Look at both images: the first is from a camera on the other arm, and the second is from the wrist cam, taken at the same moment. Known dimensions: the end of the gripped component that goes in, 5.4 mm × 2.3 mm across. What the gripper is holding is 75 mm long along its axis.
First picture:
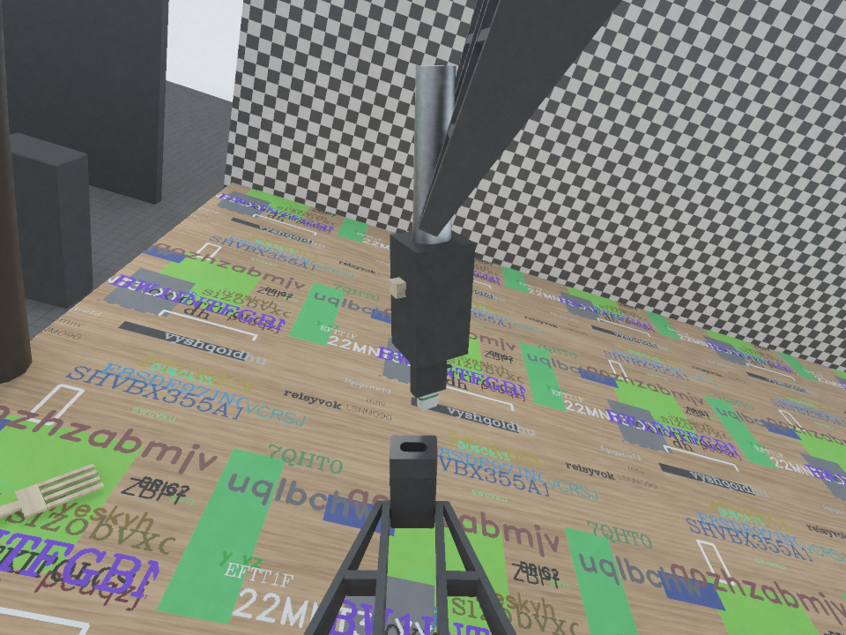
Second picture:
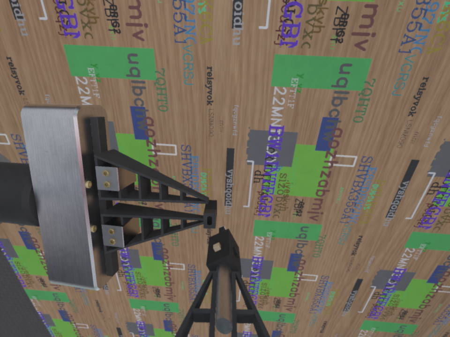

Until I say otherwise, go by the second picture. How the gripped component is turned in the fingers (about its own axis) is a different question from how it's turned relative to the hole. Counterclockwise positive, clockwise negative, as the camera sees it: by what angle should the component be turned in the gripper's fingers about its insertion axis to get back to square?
-27.6°
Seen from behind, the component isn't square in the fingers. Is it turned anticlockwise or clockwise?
anticlockwise
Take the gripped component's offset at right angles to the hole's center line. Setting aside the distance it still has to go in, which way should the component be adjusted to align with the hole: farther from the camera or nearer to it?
Nearer
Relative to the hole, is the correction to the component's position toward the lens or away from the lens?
Toward the lens
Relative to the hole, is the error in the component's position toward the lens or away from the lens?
Away from the lens
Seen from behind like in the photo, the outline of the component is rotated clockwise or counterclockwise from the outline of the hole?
counterclockwise
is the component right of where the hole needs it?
yes
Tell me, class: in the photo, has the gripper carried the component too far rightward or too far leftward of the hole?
It has carried it too far rightward.
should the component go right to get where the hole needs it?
no
